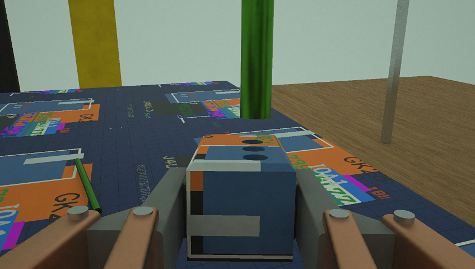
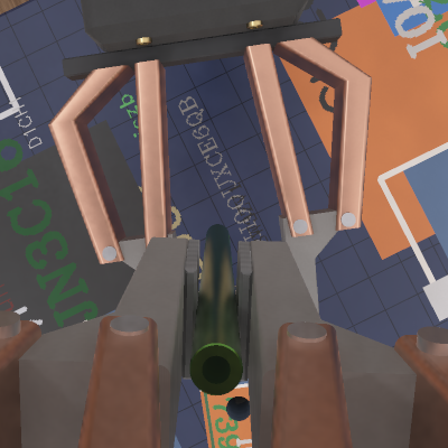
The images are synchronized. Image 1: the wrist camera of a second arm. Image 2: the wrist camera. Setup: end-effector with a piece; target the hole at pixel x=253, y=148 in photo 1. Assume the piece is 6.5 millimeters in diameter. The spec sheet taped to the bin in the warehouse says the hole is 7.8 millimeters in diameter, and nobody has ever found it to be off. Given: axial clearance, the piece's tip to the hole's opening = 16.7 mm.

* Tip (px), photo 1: x=255, y=117
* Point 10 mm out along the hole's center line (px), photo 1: x=254, y=119
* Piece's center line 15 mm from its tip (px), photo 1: x=256, y=43
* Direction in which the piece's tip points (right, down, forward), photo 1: [-0.01, 0.98, 0.18]
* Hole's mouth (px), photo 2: x=233, y=371
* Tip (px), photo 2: x=217, y=235
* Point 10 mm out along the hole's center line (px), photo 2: x=234, y=382
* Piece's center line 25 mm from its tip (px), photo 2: x=217, y=249
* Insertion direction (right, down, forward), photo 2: [0.02, -0.06, 1.00]
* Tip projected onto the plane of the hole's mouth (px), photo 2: x=217, y=228
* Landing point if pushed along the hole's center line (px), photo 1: x=254, y=193
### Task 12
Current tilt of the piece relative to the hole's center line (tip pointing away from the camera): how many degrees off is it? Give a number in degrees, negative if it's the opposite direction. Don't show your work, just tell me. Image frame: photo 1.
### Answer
0
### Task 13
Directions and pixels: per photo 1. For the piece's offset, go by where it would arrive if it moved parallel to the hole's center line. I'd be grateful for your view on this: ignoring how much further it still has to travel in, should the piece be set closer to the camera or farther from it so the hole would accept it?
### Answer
farther
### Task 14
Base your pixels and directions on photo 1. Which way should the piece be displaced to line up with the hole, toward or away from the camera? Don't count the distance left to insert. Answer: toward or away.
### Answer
away
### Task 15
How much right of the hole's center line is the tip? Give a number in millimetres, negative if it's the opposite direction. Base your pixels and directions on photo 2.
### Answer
-4.8
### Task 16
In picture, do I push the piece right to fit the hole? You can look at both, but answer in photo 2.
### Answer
Yes
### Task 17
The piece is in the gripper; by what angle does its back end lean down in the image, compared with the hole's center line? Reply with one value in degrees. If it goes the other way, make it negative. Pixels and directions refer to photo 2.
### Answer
0
